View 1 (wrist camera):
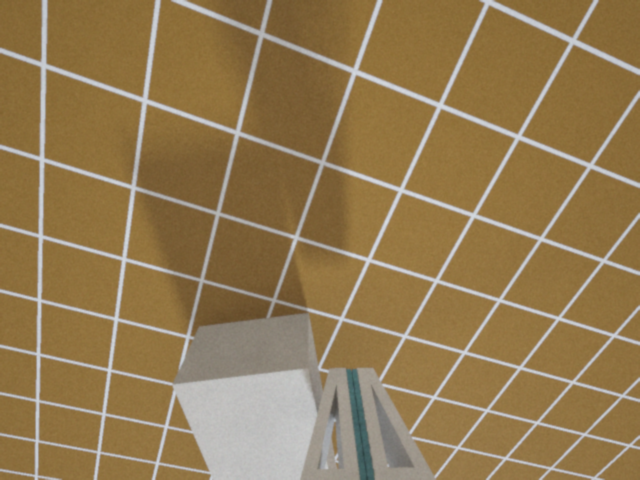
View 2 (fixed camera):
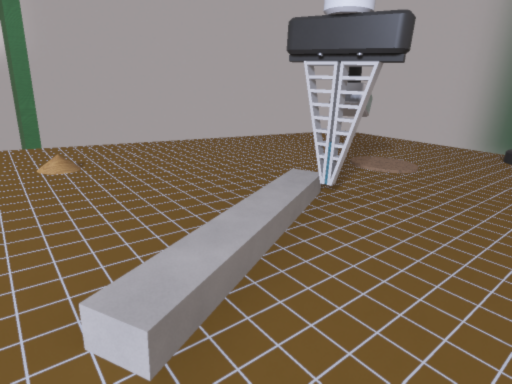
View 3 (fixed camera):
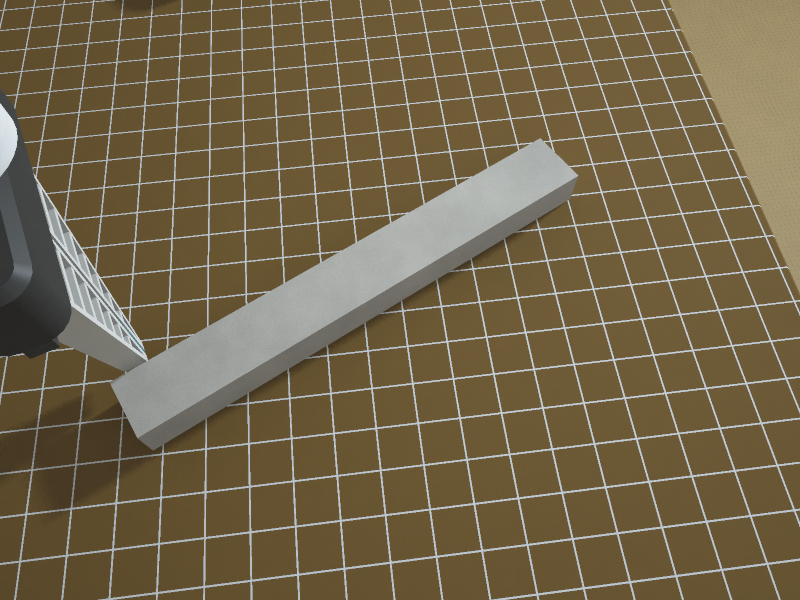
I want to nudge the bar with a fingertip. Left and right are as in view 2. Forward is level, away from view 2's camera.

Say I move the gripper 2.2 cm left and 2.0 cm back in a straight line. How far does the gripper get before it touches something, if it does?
About 0.3 cm
